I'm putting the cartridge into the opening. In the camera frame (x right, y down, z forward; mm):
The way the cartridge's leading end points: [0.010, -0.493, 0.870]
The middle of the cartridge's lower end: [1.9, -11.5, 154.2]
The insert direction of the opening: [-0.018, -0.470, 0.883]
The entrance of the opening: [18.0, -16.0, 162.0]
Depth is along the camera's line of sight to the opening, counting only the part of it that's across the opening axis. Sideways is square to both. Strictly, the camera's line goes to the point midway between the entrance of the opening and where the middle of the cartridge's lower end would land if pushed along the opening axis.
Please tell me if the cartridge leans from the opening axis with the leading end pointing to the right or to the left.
right
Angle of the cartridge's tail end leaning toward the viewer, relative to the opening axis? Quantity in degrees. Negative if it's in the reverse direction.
-1
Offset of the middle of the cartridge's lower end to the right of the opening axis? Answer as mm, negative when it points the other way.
-16.0
